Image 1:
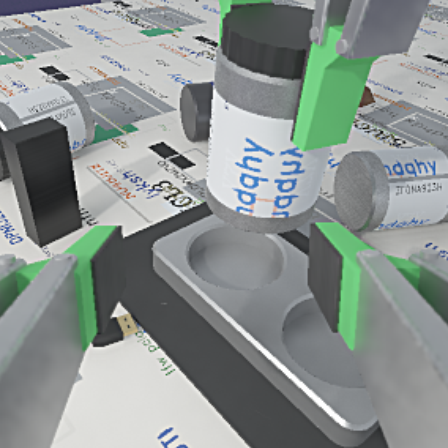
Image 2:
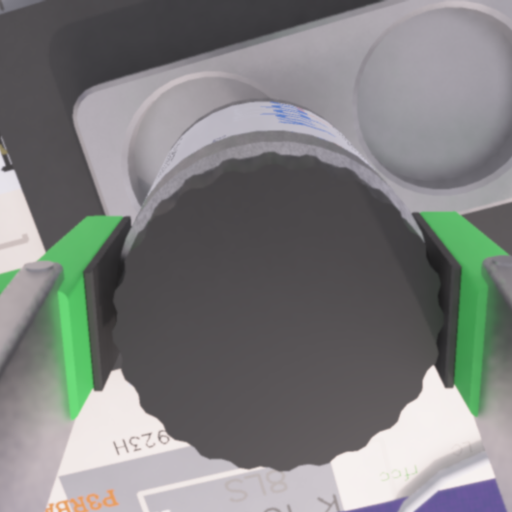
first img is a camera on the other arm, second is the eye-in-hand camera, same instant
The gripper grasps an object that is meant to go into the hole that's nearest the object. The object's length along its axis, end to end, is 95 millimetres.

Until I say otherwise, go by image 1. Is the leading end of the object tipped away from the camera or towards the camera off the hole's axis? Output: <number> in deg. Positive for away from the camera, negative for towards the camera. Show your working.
Leading end at (259, 200)
50 mm back along its center line: (273, 119)
If it were straight, that would be at (271, 118)
The difference has a component of 1.4 px towards the camera
At about 0.87 px/mm, that's 1.4 / 0.87 = 1.6 mm
Its rear end leans asin(1.6 / 50) = 2° that way, so its leading end points away from the camera
Final answer: 2
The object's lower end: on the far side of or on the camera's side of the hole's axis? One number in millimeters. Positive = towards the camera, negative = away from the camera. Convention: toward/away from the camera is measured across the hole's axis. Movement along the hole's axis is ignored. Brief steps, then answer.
Leading end at (259, 200), hole at (236, 253)
Gap along the axis ≈ 55.1 mm
Pushed straight in, it lands at (248, 270)
Its miss has a component of 15.3 px towards the camera
Scale that way ≈ 1.01 px/mm
Offset = 15.3 / 1.01 = 15.1 mm
Final answer: 15.1
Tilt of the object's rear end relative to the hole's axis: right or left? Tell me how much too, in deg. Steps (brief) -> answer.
Leading end at (259, 200)
50 mm back along its center line: (273, 119)
If it were straight, that would be at (271, 118)
The difference has a component of 2.6 px right
At about 2.02 px/mm, that's 2.6 / 2.02 = 1.3 mm
Its rear end leans asin(1.3 / 50) = 1° that way, so its leading end points left
Final answer: right, 1°
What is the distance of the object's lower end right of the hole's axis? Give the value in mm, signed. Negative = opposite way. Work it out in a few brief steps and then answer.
Leading end at (259, 200), hole at (236, 253)
Gap along the axis ≈ 55.1 mm
Pushed straight in, it lands at (248, 270)
Its miss has a component of 14.4 px right
Scale that way ≈ 1.52 px/mm
Offset = 14.4 / 1.52 = 9.5 mm
Final answer: 9.5
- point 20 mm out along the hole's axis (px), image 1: (239, 230)
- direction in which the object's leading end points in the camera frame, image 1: [-0.07, 0.73, 0.68]
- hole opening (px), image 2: (214, 166)
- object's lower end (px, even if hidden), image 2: (261, 203)
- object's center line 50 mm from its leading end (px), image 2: (268, 253)
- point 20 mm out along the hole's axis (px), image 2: (210, 178)
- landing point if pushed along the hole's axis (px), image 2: (262, 167)
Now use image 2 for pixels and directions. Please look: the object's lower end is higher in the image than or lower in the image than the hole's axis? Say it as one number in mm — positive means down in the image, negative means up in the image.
0.1
